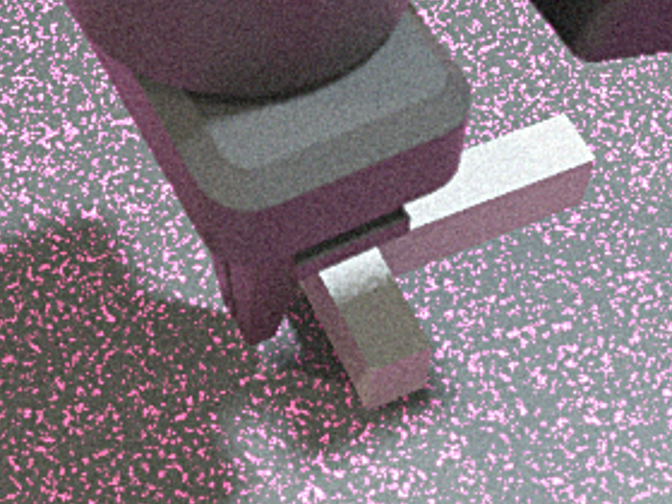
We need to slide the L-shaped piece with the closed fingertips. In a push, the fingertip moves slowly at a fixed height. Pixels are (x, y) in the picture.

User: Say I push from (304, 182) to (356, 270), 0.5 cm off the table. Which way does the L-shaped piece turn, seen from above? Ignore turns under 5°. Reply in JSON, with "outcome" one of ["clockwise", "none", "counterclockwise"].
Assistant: {"outcome": "counterclockwise"}
